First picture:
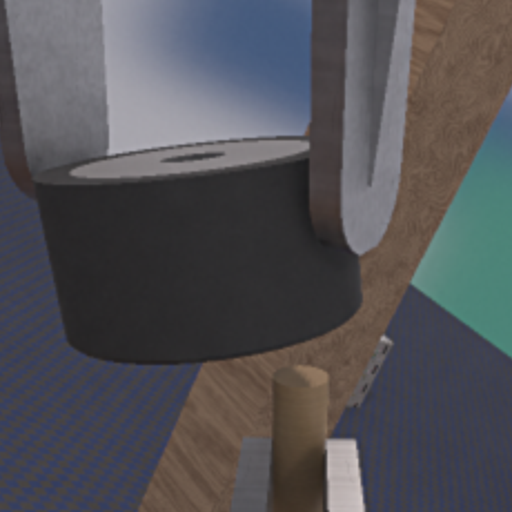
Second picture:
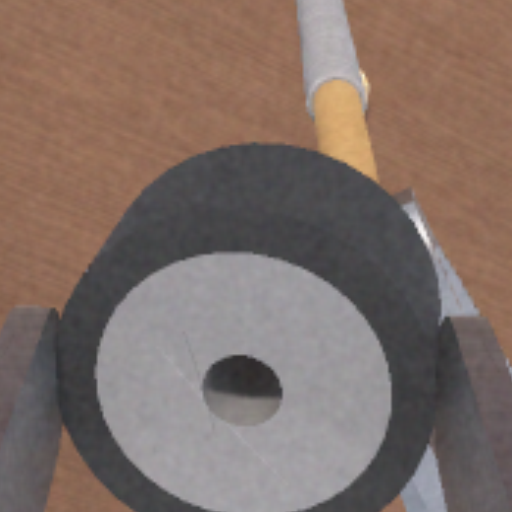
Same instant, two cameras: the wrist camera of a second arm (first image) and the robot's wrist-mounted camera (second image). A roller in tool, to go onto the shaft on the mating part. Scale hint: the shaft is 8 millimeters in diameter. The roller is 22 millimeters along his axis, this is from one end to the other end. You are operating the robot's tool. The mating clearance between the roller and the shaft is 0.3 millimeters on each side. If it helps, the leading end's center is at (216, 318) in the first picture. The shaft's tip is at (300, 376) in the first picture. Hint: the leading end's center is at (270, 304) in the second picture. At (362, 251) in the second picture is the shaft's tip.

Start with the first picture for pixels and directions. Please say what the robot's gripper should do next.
Swing the roller's back end 7° to the right and 5° nearer to the camera, pivoting on its leading end. Move the roller 11.8 mm to the right and 2.2 mm nearer to the camera. Then slide it straight on.
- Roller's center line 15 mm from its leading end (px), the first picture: (200, 208)
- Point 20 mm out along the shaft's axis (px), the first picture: (304, 235)
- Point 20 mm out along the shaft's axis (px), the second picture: (375, 324)
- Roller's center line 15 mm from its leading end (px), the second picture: (251, 362)
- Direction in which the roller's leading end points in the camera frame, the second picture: [0.12, -0.44, 0.89]
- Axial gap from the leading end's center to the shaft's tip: 7.6 mm
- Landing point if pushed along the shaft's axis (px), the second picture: (270, 278)
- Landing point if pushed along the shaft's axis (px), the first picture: (217, 369)
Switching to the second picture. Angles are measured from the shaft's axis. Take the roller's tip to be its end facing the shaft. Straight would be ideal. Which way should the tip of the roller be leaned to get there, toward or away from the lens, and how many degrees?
Toward the lens, 2°
